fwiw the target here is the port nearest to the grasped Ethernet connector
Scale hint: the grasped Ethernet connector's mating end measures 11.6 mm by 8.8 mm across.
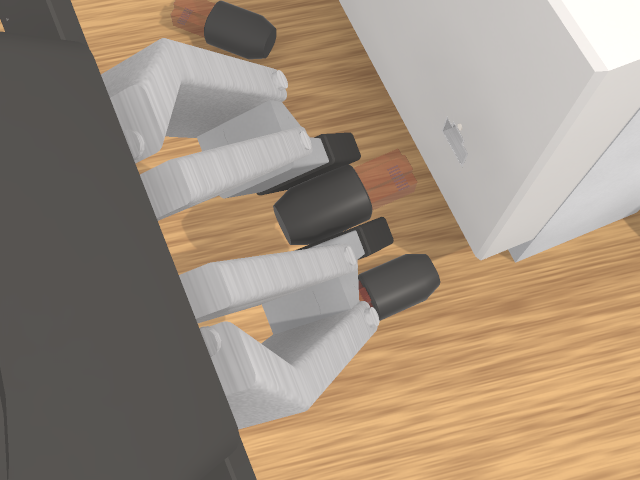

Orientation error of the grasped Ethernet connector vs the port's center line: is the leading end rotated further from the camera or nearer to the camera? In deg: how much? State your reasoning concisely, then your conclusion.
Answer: If it were straight, the grasped Ethernet connector would be seen about 72° from end-on
It's seen about 72° from end-on
Its rear end leans 72 - 72 = 0°
Final answer: 0 degrees
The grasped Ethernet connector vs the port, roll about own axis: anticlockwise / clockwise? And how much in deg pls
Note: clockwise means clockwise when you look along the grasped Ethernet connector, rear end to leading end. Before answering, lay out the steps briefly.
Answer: Across its leading end, its midline runs from (397, 153) to (416, 187)
Matched to the port, that would run from (397, 153) to (416, 186)
So it's rolled about 2° clockwise
Final answer: 2 degrees clockwise
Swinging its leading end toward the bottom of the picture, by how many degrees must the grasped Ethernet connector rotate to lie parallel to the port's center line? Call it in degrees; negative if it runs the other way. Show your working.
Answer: Leading end at (406, 170)
30 mm back along its center line: (311, 212)
If it were straight, that would be at (309, 207)
The difference has a component of 5.7 px toward the bottom of the picture
At about 3.62 px/mm, that's 5.7 / 3.62 = 1.6 mm
Its rear end leans asin(1.6 / 30) = 3° that way, so its leading end points toward the top of the picture
Final answer: 3
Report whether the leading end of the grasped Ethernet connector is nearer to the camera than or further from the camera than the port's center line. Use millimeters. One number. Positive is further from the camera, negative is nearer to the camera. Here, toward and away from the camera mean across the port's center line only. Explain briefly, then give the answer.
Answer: Leading end at (406, 170), port at (454, 142)
Gap along the axis ≈ 16.8 mm
Pushed straight in, it lands at (459, 150)
Its miss has a component of 1.9 px nearer to the camera
Scale that way ≈ 1.33 px/mm
Offset = 1.9 / 1.33 = 1.4 mm
Final answer: -1.4
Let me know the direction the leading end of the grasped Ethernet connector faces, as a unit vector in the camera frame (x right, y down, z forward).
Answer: [0.90, -0.41, 0.16]
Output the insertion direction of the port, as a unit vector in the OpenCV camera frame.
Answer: [0.92, -0.36, 0.16]
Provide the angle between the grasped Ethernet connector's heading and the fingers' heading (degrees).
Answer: 55
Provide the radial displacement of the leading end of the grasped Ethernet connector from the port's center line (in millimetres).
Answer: 3.0
